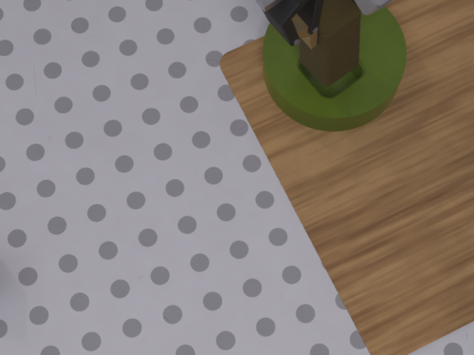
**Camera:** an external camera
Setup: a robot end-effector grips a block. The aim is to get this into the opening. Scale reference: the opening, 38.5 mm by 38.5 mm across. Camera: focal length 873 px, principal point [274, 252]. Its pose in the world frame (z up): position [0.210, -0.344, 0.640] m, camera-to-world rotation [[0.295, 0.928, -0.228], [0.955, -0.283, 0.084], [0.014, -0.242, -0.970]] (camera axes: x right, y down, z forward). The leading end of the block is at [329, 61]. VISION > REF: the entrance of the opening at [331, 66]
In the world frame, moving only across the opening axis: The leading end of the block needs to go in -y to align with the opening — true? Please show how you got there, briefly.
Move right ≈ 2.2 mm, along [0.45, 0.89, 0.00]
Move away from the camera ≈ 2.3 mm, along [-0.89, 0.45, 0.00]
y: 2.2 × 0.89 + 2.3 × 0.45 = 3.0 mm
Answer: No
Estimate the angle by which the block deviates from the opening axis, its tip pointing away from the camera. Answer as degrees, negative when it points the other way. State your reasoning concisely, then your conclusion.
Tip at [329, 61]
50 mm back along its center line: [328, 20]
If it were straight, that would be at [334, 28]
The difference has a component of 7.6 px away from the camera
At about 1.3 px/mm, that's 7.6 / 1.3 = 5.8 mm
Its tail end leans asin(5.8 / 50) = 7° that way, so its tip points toward the camera
Answer: -7
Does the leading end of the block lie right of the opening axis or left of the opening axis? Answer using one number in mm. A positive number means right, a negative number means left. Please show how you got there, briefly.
Tip at [329, 61], opening at [331, 66]
Gap along the axis ≈ 13.7 mm
Pushed straight in, it lands at [327, 69]
Its miss has a component of 2.9 px left
Scale that way ≈ 1.31 px/mm
Offset = 2.9 / 1.31 = 2.2 mm
Answer: -2.2
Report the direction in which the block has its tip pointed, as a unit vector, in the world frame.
[0.15, 0.04, -0.99]
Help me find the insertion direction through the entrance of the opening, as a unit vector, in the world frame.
[0.00, 0.00, -1.00]
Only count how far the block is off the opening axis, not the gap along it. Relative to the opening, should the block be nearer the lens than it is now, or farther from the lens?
Farther
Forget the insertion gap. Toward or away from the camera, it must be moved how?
Away from the camera
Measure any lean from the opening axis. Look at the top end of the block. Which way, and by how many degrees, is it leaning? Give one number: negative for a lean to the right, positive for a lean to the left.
+6°
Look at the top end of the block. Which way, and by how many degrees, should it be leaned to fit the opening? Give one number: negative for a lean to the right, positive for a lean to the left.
-6°
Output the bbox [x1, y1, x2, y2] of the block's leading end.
[296, 33, 361, 88]
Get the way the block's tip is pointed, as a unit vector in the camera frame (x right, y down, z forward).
[0.07, 0.37, 0.93]
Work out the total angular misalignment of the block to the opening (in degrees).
9°
